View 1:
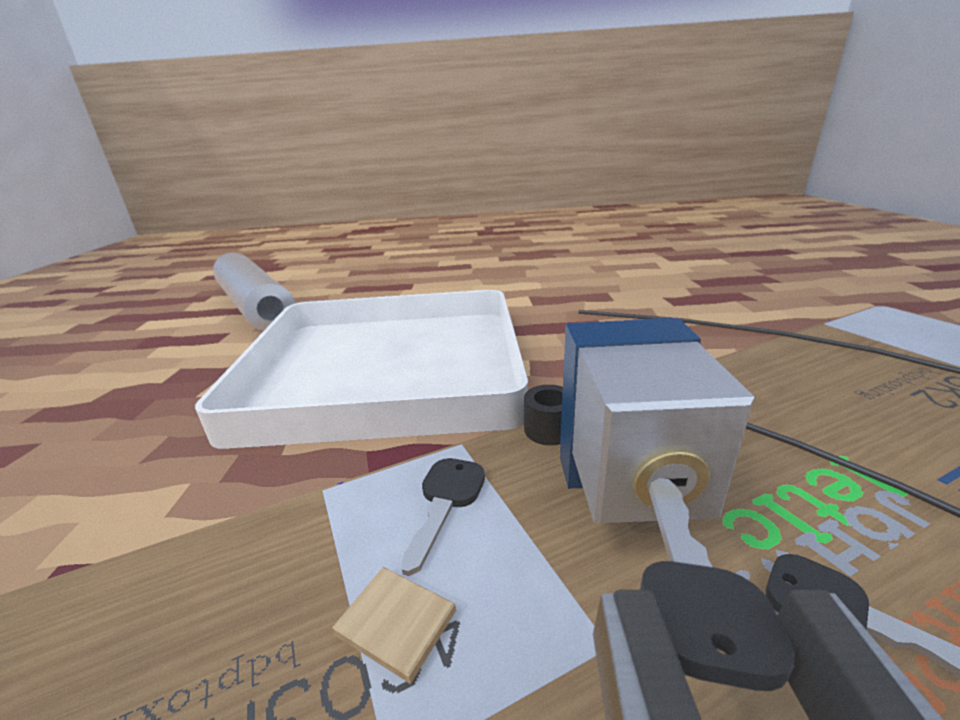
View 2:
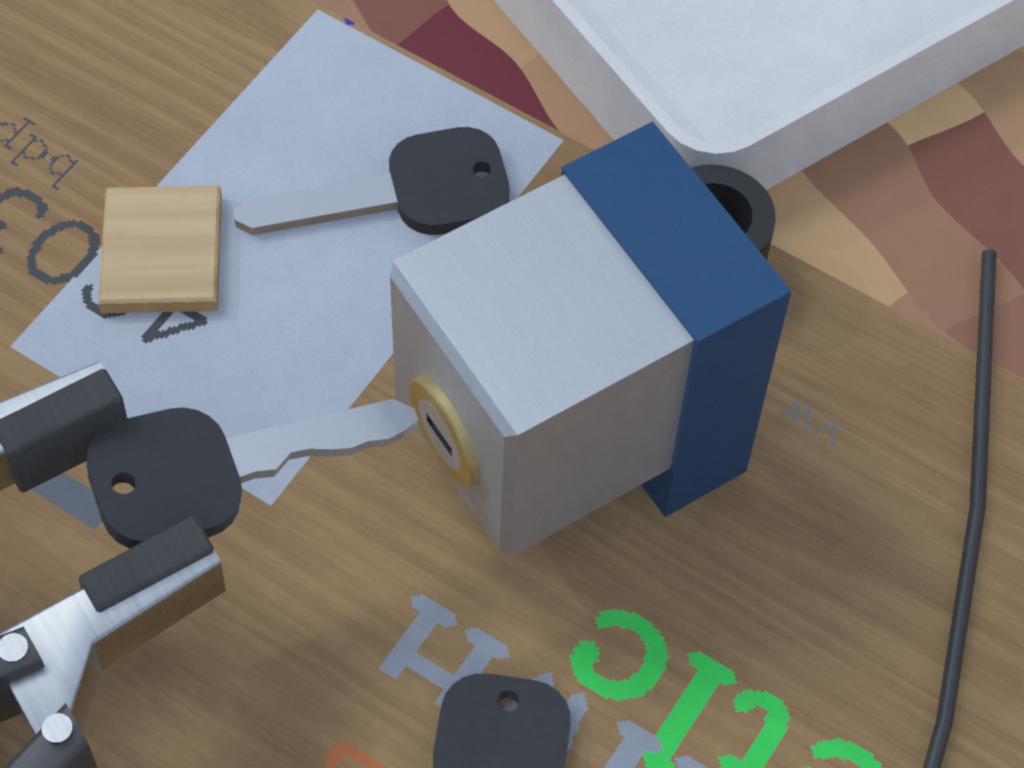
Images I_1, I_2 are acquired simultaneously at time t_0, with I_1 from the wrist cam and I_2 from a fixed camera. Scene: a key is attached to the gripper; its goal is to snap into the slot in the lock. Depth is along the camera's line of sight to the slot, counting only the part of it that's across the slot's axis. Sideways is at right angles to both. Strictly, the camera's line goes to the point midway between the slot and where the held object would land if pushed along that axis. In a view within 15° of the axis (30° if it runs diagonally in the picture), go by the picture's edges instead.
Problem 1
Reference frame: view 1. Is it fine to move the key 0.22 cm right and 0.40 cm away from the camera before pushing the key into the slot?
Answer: Not yet. Swing the key's rear end 5.0 degrees right and 13.1 degrees away from the camera, pivoting on its tip. Twist it 3.3 degrees counterclockwise, as seen from its rear end. Then make that move, and push it straight in.
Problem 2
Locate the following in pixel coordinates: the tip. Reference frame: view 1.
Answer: (662, 482)
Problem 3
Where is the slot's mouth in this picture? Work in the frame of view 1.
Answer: (672, 482)
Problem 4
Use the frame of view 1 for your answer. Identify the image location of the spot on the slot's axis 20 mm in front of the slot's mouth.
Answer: (703, 539)
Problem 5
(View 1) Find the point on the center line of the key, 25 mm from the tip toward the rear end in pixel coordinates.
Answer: (684, 544)
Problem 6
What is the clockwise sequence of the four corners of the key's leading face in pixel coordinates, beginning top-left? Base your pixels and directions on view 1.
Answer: (659, 478), (668, 479), (666, 487), (657, 486)
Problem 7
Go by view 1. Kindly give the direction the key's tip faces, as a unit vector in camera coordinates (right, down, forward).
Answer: [0.19, -0.33, 0.92]
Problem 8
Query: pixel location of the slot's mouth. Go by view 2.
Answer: (439, 434)
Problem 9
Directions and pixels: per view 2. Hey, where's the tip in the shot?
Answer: (415, 417)
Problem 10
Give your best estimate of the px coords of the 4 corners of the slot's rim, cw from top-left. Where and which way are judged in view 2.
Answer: (426, 412), (452, 448), (452, 457), (426, 421)
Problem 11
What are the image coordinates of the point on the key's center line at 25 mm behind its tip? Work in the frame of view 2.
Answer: (277, 451)
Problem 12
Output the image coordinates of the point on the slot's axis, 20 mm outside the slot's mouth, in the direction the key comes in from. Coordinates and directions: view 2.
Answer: (338, 488)
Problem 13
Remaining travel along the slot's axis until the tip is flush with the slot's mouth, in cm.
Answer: 0.25 cm
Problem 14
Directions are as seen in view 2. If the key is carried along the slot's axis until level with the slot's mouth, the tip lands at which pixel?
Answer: (427, 411)
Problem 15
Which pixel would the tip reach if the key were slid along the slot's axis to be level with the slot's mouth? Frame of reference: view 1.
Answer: (659, 476)
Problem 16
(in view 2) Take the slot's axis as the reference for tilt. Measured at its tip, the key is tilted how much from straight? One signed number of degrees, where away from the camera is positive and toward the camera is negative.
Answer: +3.6°
